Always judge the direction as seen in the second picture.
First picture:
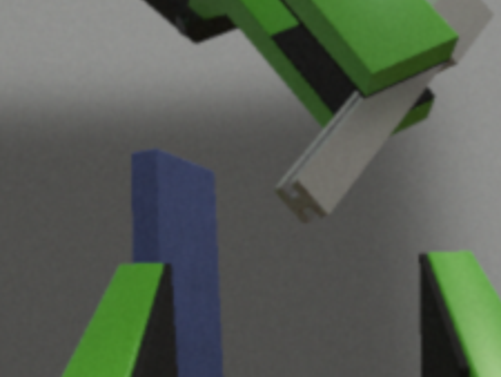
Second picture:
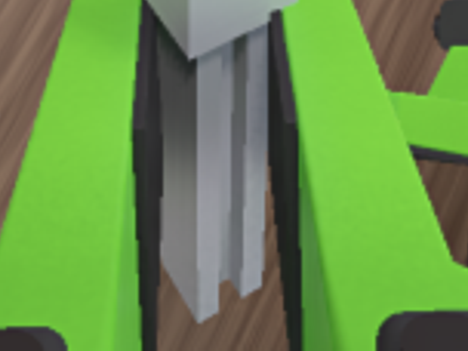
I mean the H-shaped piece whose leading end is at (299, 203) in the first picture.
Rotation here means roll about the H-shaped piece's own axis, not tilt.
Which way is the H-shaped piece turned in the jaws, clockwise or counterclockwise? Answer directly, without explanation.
Counterclockwise

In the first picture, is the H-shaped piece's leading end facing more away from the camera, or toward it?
Toward
